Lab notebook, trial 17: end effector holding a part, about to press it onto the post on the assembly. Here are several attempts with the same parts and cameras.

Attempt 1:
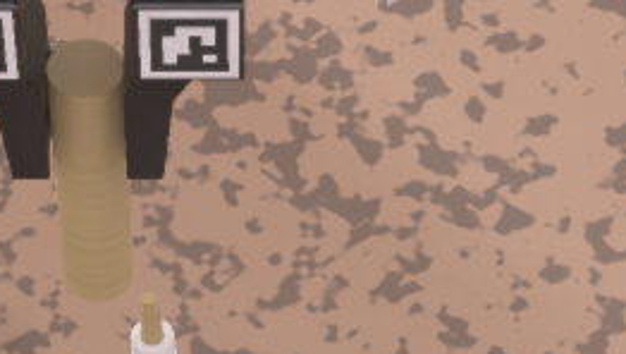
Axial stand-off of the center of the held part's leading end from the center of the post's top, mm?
1.0 mm

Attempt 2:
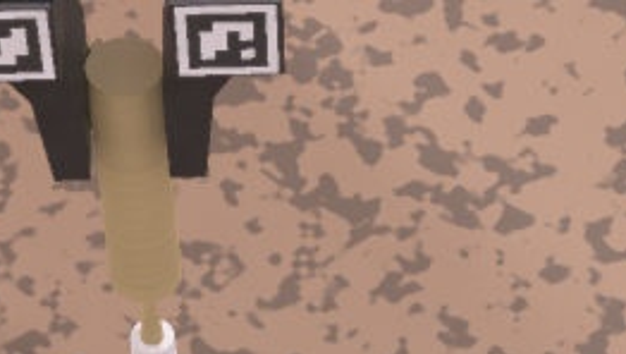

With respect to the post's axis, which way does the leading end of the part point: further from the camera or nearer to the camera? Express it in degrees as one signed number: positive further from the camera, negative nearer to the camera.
0

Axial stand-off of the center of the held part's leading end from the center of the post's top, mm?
6.5 mm

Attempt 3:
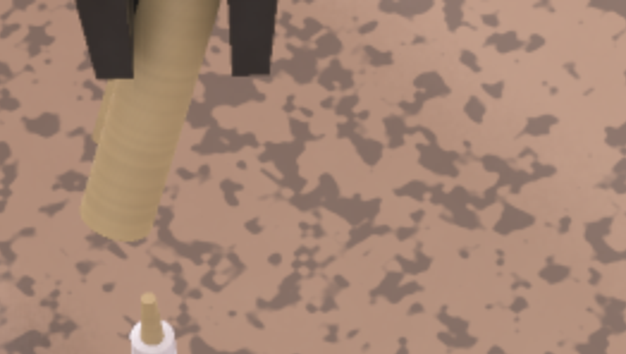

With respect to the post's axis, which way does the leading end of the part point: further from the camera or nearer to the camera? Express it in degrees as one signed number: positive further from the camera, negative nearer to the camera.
-15

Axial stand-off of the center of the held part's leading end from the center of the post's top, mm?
24.6 mm
